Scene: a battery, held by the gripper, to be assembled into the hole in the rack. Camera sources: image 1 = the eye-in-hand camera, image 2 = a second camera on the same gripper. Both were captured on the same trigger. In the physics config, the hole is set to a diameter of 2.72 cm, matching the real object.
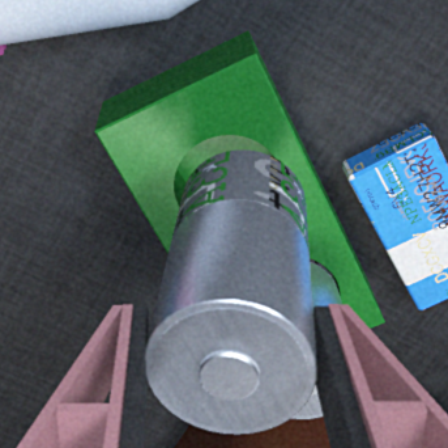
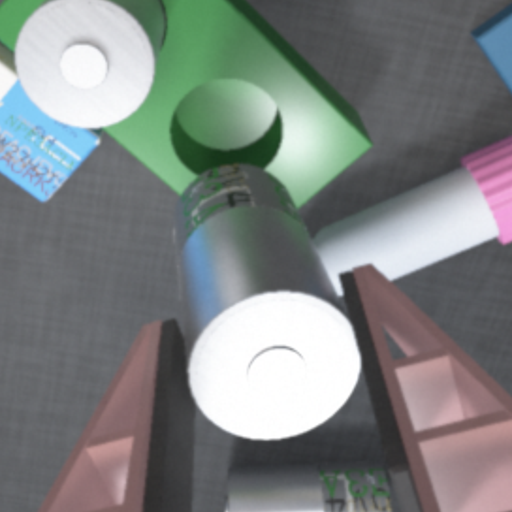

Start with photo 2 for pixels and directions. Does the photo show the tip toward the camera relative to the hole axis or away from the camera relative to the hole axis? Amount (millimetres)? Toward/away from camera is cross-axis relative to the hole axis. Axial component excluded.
away, 9 mm
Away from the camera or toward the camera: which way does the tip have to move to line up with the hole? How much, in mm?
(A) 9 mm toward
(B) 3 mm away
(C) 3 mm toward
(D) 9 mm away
A
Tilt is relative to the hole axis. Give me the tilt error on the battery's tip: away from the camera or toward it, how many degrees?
Away from the camera, 4°
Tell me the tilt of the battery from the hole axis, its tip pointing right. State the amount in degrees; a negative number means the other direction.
-6
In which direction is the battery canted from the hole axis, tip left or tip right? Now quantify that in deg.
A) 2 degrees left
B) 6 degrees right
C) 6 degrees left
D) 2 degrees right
C
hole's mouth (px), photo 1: (228, 185)
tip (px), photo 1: (243, 204)
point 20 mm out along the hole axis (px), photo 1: (233, 225)
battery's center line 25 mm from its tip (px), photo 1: (237, 274)
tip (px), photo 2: (234, 220)
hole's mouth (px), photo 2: (226, 132)
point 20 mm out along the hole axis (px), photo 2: (227, 169)
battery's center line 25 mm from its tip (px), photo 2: (251, 281)
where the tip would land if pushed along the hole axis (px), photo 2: (232, 165)
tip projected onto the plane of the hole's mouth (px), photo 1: (235, 153)
